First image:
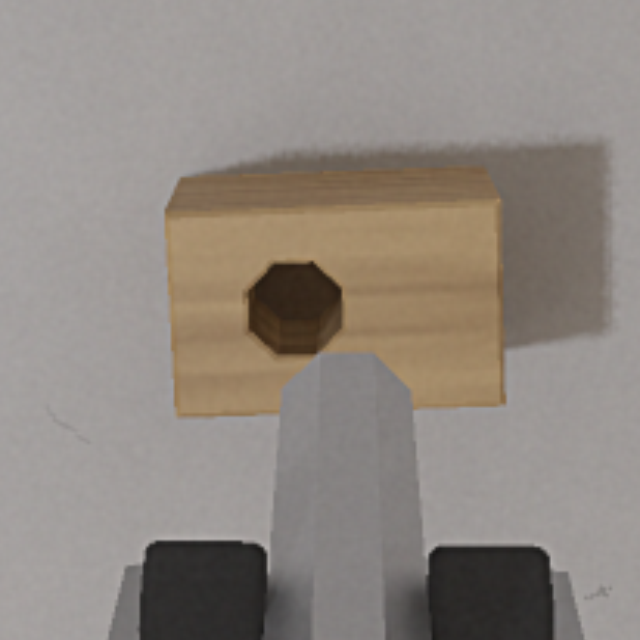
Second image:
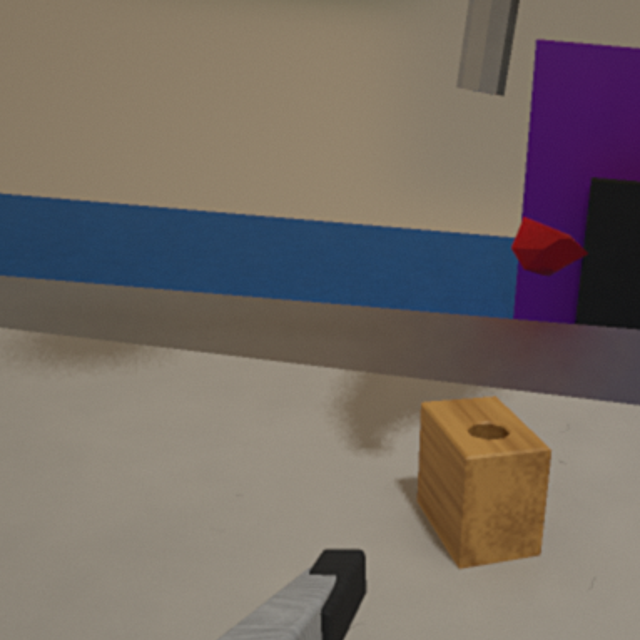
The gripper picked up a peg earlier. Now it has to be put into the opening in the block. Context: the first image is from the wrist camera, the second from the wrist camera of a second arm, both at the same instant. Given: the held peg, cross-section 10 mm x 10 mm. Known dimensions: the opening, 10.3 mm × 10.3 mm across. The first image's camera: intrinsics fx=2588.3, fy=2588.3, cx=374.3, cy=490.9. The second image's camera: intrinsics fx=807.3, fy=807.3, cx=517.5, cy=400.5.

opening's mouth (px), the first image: (295, 310)
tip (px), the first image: (346, 414)
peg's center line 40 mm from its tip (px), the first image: (346, 611)
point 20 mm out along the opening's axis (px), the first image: (292, 344)
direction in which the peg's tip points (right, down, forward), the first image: [-0.01, -0.34, 0.94]
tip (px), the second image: (480, 91)
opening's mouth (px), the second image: (488, 430)
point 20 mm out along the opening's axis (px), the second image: (493, 356)
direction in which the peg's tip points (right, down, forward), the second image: [-0.18, 0.93, 0.33]
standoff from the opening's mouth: 81.2 mm
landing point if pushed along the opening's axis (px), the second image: (460, 424)
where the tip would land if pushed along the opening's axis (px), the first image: (341, 254)

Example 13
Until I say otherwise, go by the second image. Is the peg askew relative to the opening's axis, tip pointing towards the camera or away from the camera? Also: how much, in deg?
towards, 2°

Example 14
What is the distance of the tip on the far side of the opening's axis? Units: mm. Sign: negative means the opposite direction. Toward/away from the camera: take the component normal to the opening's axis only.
2.6

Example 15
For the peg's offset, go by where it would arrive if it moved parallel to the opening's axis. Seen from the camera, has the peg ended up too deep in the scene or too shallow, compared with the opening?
Too deep

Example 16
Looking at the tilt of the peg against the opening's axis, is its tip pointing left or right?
left

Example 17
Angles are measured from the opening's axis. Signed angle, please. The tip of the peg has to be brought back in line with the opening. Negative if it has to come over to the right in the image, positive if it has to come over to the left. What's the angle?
-6°
